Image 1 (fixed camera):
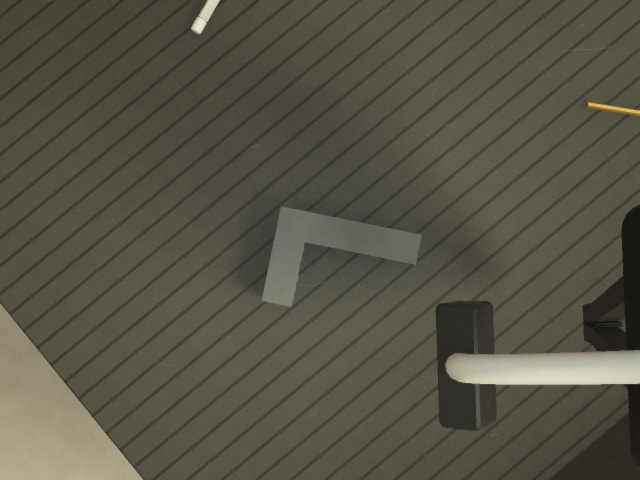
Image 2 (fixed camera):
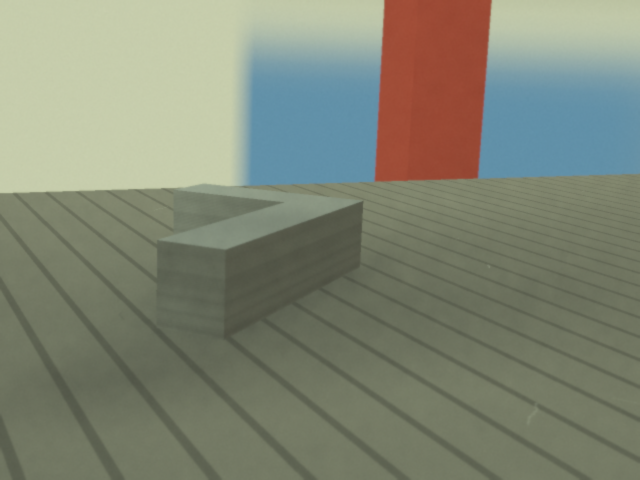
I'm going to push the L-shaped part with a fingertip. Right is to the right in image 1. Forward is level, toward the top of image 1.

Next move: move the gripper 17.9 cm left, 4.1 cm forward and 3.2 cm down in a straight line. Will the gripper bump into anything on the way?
No
